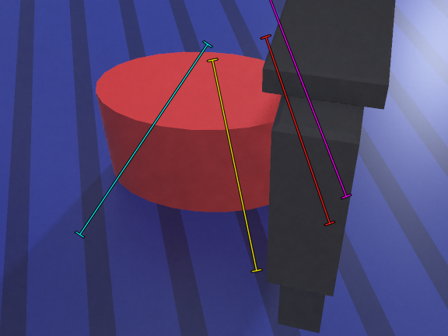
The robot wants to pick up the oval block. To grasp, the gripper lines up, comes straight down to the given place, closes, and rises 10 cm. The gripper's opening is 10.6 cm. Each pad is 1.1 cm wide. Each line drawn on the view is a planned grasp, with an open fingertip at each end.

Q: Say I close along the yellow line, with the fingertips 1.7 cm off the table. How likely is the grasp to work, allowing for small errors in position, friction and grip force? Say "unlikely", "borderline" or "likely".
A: likely
